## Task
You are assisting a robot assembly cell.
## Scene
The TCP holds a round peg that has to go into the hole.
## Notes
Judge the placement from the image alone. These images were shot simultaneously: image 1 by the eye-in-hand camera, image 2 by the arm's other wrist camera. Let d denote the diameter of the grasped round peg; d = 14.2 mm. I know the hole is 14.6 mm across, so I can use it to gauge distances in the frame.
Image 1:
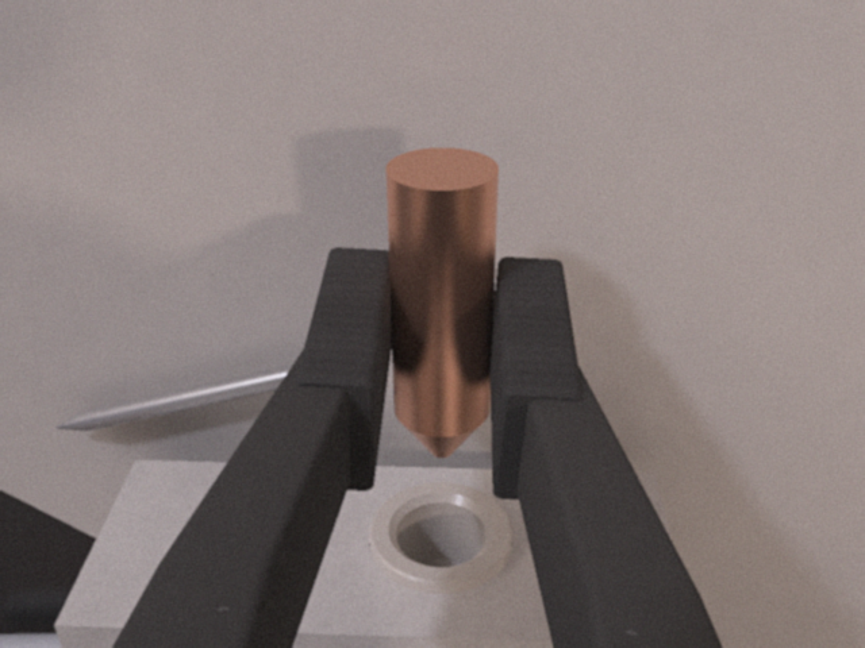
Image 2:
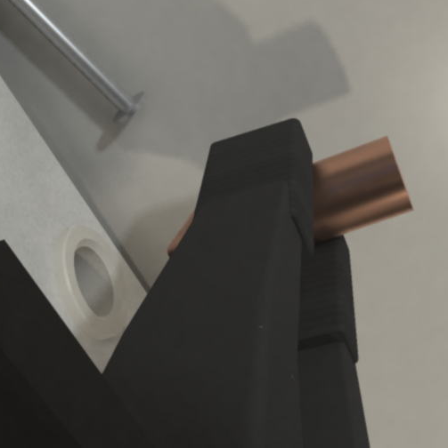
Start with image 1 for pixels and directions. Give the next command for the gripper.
It's lined up and straight, so guide it straight in.
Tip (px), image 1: (441, 451)
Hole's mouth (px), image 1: (441, 528)
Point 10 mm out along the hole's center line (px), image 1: (441, 480)
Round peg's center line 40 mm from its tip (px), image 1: (442, 210)
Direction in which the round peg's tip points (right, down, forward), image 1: [0.00, 0.85, 0.52]
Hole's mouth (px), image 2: (98, 279)
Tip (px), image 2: (171, 254)
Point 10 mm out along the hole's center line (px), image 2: (144, 263)
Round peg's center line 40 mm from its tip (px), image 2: (369, 184)
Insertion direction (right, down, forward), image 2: [-0.92, 0.33, 0.20]
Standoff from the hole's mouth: 16 mm
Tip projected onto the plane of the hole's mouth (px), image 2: (99, 279)
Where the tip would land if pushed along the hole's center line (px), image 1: (441, 528)
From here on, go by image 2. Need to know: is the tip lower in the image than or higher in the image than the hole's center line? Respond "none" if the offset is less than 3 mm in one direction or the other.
none
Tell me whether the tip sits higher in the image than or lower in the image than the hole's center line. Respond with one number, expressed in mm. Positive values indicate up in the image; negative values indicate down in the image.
0
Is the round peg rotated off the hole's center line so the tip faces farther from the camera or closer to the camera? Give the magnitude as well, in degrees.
0°
